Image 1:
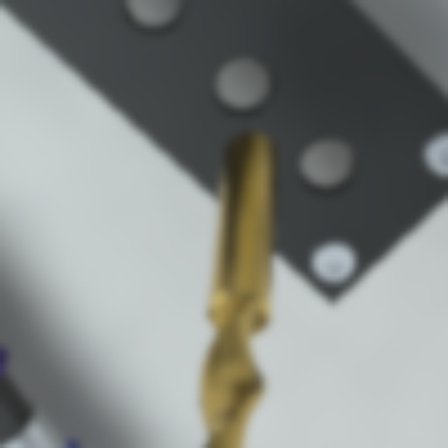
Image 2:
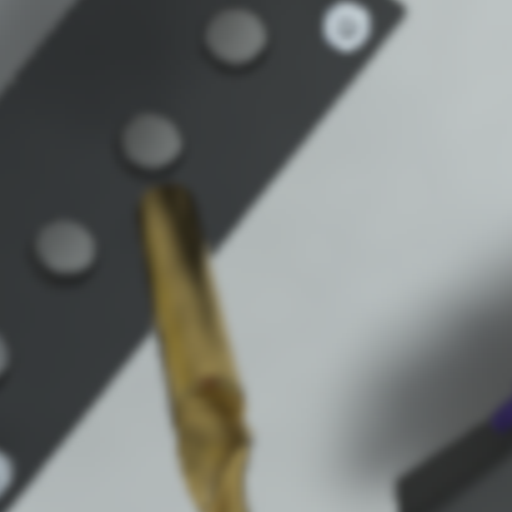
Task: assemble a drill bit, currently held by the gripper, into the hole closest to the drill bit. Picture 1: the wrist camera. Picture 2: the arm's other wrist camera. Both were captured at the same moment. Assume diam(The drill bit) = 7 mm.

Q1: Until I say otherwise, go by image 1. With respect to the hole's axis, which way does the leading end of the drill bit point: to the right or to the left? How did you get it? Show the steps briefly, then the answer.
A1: Leading end at x=251, y=153
50 mm back along its center line: x=232, y=400
If it were straight, that would be at x=268, y=307
The difference has a component of 33.3 px to the left
At about 10.23 px/mm, that's 33.3 / 10.23 = 3.3 mm
Its tail end leans asin(3.3 / 50) = 4° that way, so its leading end points to the right
So: Right

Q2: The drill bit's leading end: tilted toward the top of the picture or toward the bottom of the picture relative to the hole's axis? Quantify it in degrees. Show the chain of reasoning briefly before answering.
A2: Leading end at x=251, y=153
50 mm back along its center line: x=232, y=400
If it were straight, that would be at x=268, y=307
The difference has a component of 98.4 px toward the bottom of the picture
At about 9.24 px/mm, that's 98.4 / 9.24 = 10.6 mm
Its tail end leans asin(10.6 / 50) = 12° that way, so its leading end points toward the top of the picture
So: Up, 12 degrees

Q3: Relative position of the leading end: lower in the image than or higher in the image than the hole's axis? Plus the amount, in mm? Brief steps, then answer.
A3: Leading end at x=251, y=153, hole at x=243, y=86
Gap along the axis ≈ 18.2 mm
Pushed straight in, it lands at x=247, y=115
Its miss has a component of 29.0 px toward the bottom of the picture
Scale that way ≈ 7.0 px/mm
Offset = 29.0 / 7.0 = 4.1 mm
So: Lower, 4.1 mm
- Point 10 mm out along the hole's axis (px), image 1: x=245, y=105
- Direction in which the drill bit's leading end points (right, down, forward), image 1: [0.08, -0.61, 0.79]
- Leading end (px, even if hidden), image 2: x=166, y=209
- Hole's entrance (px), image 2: x=149, y=147
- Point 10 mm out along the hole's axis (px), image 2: x=139, y=184
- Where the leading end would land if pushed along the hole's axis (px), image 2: x=182, y=140
